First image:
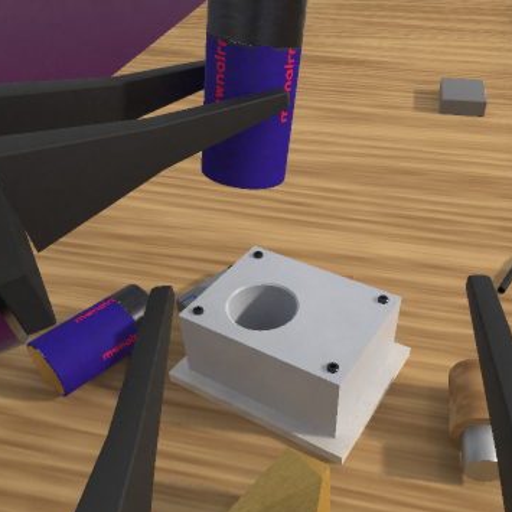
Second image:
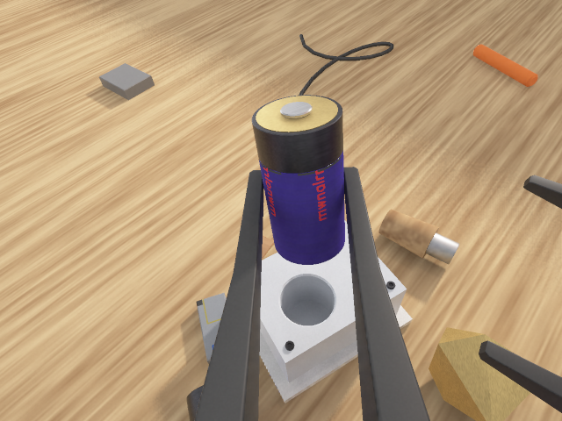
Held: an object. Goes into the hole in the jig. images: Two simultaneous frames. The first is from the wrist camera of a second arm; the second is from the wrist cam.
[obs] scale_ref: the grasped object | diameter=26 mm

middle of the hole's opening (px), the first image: (262, 305)
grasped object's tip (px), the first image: (243, 174)
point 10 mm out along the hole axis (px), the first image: (261, 285)
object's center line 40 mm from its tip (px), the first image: (255, 28)
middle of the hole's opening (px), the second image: (307, 298)
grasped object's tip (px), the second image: (309, 239)
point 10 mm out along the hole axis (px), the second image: (306, 289)
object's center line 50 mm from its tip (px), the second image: (296, 112)
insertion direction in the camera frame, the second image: [0.07, 0.64, 0.76]
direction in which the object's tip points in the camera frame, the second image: [0.12, 0.77, 0.62]
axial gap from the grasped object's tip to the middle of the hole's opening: 57 mm
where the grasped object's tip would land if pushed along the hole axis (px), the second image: (310, 307)
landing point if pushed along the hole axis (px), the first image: (253, 311)
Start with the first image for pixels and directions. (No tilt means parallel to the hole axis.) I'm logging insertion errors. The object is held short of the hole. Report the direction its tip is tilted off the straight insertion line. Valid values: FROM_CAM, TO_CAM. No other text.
TO_CAM
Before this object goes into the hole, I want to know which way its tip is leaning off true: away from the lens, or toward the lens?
Toward the lens
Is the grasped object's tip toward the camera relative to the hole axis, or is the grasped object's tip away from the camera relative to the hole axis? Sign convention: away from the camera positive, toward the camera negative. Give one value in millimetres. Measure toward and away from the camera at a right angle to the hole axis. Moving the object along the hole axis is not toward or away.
-3
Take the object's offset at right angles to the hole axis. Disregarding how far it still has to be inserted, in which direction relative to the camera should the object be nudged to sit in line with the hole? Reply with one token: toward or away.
away
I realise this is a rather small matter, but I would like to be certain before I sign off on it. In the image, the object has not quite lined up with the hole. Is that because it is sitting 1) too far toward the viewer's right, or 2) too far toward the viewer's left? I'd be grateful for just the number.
2
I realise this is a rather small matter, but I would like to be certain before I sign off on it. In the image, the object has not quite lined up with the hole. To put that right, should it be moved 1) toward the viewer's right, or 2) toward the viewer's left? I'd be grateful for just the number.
1
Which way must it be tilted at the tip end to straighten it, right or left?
right
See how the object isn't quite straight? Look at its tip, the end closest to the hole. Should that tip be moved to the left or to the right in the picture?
Right
